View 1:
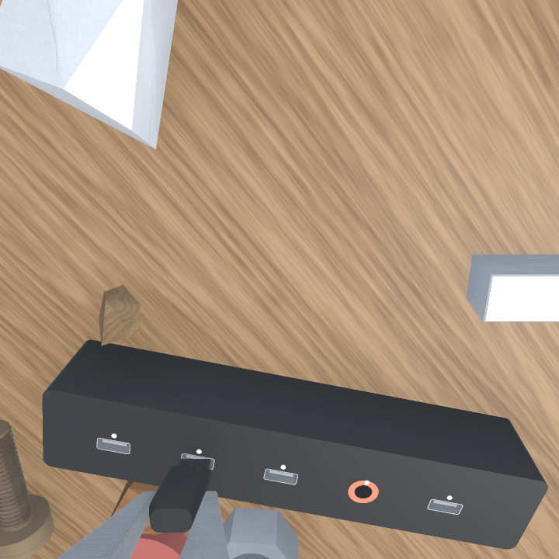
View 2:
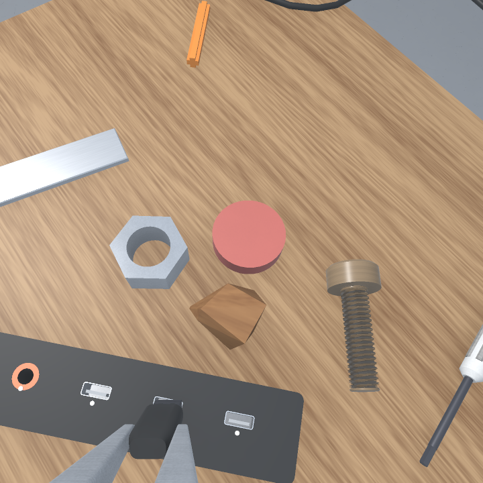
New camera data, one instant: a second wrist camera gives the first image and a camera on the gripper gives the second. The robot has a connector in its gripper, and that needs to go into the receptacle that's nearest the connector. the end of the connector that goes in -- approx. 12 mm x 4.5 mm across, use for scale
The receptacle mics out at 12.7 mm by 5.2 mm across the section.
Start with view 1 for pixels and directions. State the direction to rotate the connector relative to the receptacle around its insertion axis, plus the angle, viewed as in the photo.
clockwise, 11°
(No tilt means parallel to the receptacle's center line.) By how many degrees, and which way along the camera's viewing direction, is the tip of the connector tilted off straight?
22° away from the camera
